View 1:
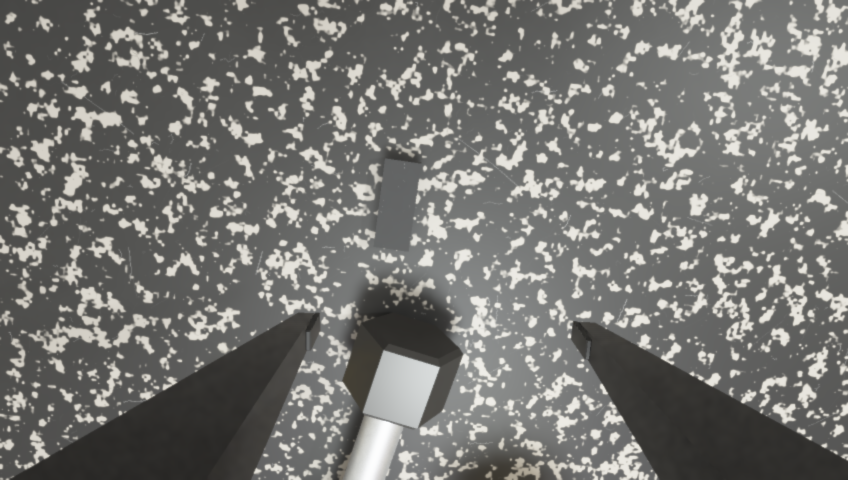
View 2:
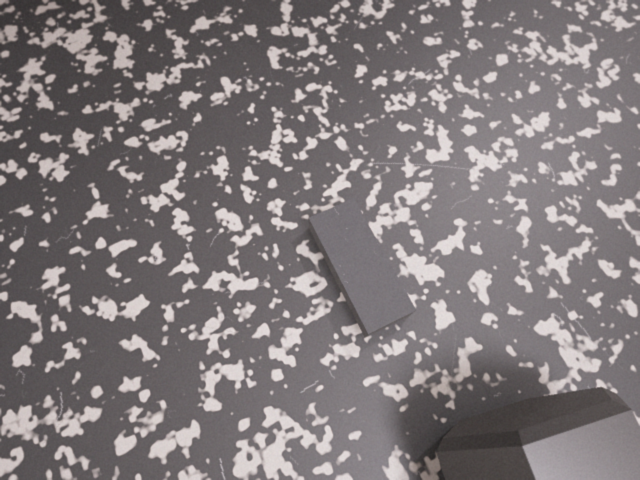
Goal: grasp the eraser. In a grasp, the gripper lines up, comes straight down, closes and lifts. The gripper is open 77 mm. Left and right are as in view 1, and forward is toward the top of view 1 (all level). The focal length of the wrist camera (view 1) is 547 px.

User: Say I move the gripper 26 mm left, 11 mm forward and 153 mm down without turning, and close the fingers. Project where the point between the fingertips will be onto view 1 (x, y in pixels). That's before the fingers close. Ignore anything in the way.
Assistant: (389, 209)

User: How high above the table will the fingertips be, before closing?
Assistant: 6 mm

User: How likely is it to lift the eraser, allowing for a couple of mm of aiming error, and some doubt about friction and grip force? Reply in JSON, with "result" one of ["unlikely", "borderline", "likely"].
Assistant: {"result": "likely"}

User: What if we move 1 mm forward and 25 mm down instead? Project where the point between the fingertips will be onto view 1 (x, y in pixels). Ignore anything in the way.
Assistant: (443, 297)

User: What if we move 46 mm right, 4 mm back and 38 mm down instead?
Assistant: (563, 298)

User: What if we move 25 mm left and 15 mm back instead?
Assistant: (367, 370)

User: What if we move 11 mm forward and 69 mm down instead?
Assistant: (439, 240)

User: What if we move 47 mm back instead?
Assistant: (445, 463)

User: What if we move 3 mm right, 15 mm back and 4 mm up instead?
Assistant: (457, 376)
